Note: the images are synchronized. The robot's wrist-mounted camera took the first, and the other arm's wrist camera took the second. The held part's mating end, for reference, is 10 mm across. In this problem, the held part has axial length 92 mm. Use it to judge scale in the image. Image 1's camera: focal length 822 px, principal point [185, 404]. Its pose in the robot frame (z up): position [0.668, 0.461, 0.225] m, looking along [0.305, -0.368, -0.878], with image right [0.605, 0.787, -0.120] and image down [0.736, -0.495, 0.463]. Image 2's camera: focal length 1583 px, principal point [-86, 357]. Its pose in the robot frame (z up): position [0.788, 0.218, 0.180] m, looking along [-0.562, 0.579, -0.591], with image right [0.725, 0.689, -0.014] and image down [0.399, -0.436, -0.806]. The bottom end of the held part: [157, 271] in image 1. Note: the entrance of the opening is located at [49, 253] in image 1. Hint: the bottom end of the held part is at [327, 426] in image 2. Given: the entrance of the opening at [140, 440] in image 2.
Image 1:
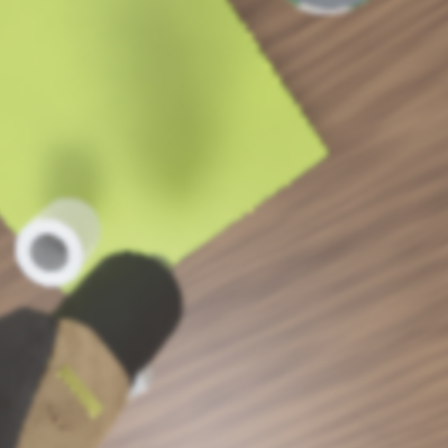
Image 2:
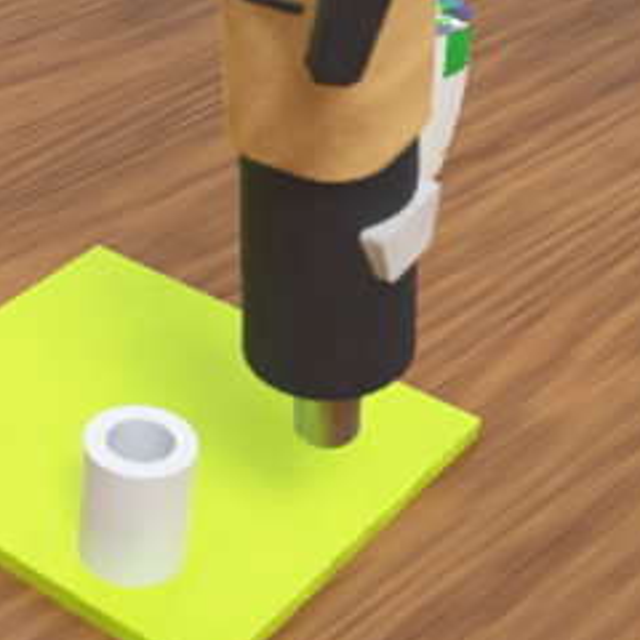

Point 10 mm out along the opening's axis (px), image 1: [38, 265]
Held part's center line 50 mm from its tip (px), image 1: [80, 364]
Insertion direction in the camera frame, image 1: [0.12, -0.46, 0.88]
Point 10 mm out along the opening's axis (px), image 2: [145, 388]
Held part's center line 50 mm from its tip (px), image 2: [328, 158]
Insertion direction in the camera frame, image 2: [0.01, 0.81, 0.59]
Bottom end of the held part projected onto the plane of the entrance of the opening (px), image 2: [326, 433]
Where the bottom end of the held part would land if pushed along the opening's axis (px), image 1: [158, 269]

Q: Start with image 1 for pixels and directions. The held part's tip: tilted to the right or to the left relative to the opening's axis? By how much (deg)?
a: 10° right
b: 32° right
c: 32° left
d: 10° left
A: a

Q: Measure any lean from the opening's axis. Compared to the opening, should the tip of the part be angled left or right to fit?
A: Left.

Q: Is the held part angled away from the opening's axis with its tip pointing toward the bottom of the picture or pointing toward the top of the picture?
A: Up

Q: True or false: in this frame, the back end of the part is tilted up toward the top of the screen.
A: False

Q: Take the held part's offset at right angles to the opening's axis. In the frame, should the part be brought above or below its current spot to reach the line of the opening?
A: Above

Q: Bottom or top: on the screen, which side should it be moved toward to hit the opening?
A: top

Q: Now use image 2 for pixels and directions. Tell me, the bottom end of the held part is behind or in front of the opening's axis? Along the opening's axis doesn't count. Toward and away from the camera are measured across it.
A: Behind

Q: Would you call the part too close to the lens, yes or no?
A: No
